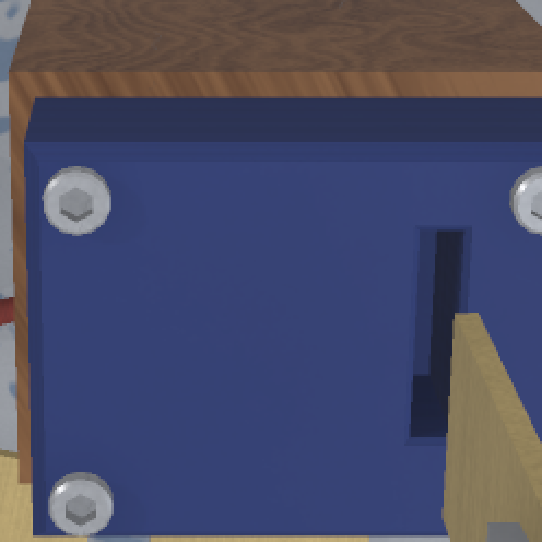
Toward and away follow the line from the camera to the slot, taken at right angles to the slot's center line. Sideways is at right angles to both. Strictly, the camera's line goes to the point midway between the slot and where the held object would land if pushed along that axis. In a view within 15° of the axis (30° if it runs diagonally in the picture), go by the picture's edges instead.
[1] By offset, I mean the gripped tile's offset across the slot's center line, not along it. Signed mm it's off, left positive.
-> 0.8 mm

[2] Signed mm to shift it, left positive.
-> -0.8 mm
